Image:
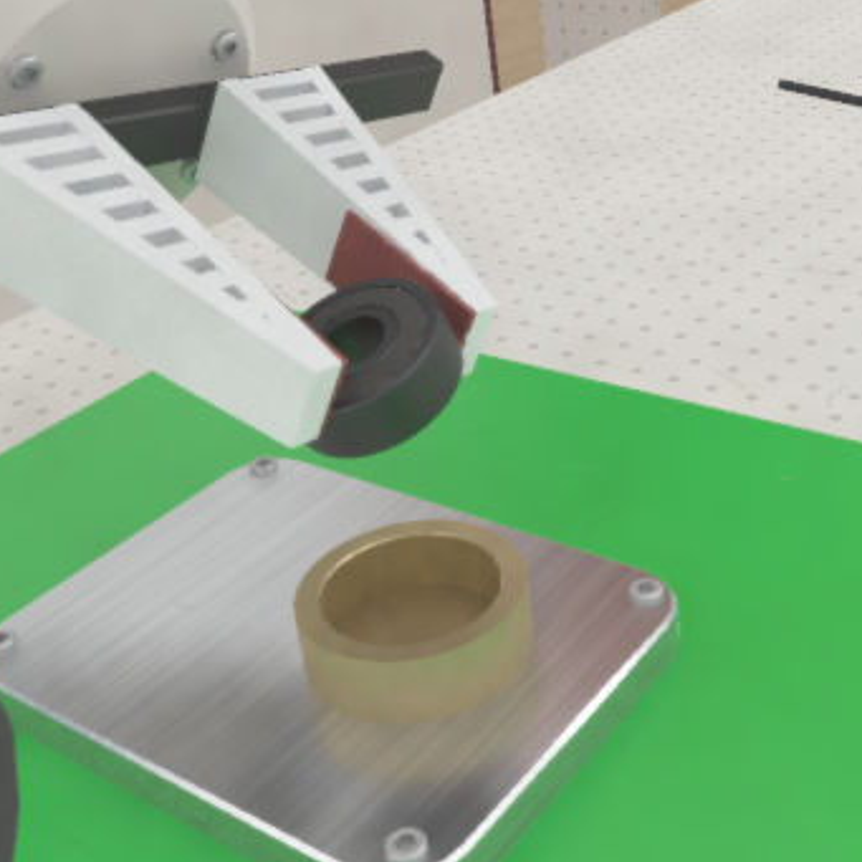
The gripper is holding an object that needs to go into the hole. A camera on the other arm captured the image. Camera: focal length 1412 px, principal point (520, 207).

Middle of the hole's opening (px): (410, 585)
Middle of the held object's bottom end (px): (378, 386)
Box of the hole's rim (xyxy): [320, 533, 500, 643]
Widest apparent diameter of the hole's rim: 183 px
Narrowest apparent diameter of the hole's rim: 106 px
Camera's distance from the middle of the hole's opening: 19.5 cm
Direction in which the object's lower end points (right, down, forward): [0.34, 0.74, 0.58]
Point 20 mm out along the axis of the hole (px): (390, 454)
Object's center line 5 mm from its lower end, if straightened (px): (373, 352)
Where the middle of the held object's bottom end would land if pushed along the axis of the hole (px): (405, 560)
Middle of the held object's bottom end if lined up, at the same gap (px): (383, 407)

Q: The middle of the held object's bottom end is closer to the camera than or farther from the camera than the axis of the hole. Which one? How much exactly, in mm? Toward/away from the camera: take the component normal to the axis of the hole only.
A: Farther, 5.8 mm

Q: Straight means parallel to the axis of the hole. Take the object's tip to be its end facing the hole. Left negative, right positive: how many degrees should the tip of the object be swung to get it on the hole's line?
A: -17°

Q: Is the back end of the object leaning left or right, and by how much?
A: Left, 17°

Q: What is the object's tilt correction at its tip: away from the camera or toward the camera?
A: The tip needs 15° toward the camera.

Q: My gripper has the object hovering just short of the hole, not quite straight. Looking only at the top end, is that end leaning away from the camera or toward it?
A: Toward the camera.
